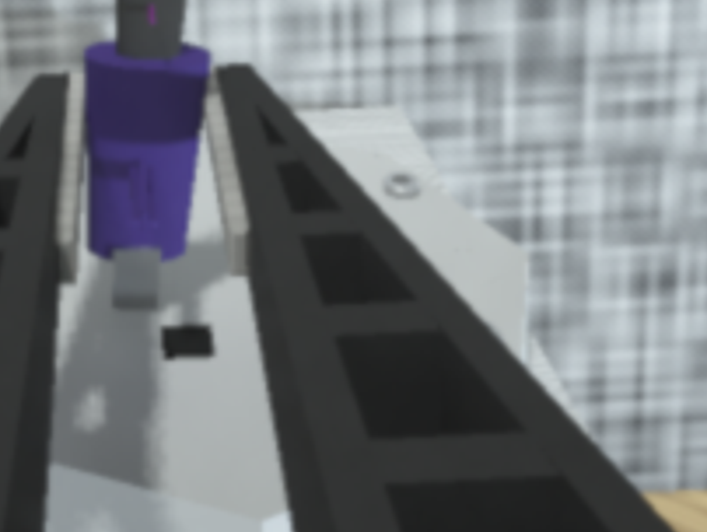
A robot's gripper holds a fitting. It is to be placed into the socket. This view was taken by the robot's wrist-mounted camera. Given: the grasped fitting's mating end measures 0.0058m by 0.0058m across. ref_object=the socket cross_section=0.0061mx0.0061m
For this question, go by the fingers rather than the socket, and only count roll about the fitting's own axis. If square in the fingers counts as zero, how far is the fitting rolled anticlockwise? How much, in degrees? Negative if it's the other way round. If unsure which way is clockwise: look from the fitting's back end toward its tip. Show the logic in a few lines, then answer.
Across its tip, its midline runs from (111, 290) to (155, 291)
Square in the fingers, that would run from (111, 291) to (155, 291)
So it's rolled about 1° clockwise
=> -1
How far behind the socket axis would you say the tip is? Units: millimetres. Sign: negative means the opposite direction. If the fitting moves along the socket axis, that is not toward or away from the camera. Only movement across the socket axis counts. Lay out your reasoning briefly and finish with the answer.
Tip at (133, 291), socket at (187, 341)
Gap along the axis ≈ 1.9 mm
Pushed straight in, it lands at (134, 304)
Its miss has a component of 39.3 px away from the viewer
Scale that way ≈ 5.08 px/mm
Offset = 39.3 / 5.08 = 7.7 mm
=> +7.7
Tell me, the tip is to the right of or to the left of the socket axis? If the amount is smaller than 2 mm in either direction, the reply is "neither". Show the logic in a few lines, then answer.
Tip at (133, 291), socket at (187, 341)
Gap along the axis ≈ 1.9 mm
Pushed straight in, it lands at (134, 304)
Its miss has a component of 50.9 px to the left
Scale that way ≈ 7.88 px/mm
Offset = 50.9 / 7.88 = 6.5 mm
=> left
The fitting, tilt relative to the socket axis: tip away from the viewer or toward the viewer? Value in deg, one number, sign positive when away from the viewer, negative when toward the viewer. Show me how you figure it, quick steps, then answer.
If it were straight, the fitting would be seen about 56° from end-on
It's seen about 40° from end-on
Its back end leans 56 - 40 = 16° toward the viewer, so its tip points away from the viewer
=> +16
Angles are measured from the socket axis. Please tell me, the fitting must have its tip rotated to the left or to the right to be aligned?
To the right.
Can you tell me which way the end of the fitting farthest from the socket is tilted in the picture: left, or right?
Right
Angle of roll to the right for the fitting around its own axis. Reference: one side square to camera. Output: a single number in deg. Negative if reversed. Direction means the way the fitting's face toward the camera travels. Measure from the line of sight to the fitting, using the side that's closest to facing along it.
+4
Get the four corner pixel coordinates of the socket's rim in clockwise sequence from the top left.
(161, 326), (210, 323), (214, 356), (163, 359)
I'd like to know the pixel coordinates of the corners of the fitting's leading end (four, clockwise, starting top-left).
(111, 272), (155, 273), (156, 310), (111, 309)
